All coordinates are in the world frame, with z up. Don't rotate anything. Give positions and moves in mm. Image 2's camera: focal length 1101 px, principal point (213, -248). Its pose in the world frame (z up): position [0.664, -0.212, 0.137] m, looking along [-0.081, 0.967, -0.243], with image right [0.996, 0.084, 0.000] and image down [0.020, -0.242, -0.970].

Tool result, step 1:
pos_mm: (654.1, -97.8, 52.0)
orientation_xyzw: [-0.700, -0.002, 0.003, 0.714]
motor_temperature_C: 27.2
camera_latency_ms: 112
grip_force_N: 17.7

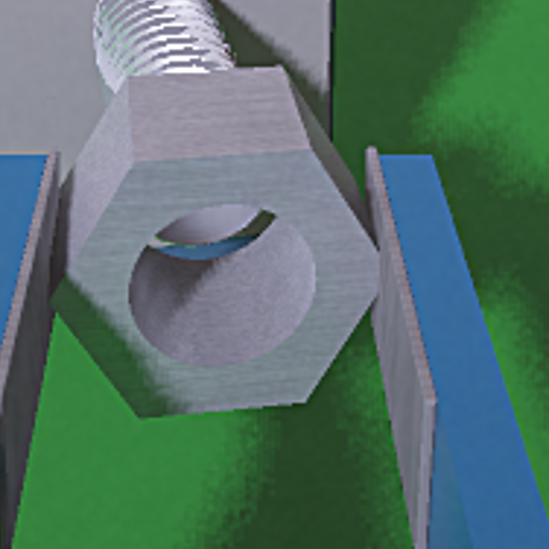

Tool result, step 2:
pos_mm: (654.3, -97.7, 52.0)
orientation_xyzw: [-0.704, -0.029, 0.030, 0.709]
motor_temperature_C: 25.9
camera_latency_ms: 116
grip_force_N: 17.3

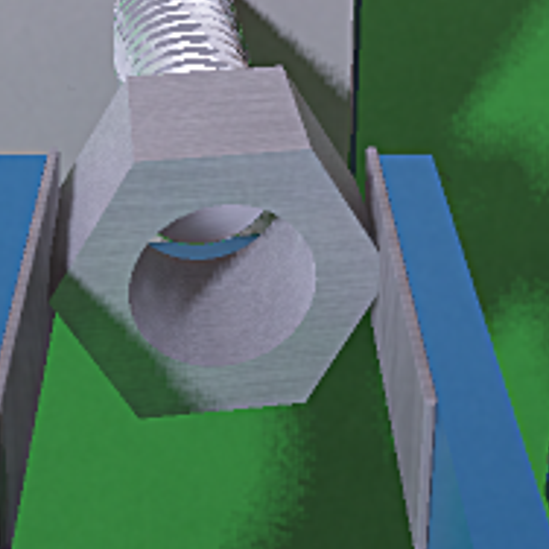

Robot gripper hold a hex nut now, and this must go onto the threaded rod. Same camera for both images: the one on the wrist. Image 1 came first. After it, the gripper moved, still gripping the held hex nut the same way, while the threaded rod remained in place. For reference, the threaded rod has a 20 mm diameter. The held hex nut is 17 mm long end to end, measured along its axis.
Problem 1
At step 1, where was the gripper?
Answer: (654.1, -97.8, 52.0)

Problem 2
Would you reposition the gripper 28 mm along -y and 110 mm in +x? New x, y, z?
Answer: (764.3, -125.7, 52.0)

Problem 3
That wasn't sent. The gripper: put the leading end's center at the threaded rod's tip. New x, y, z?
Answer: (654.0, -96.3, 52.0)
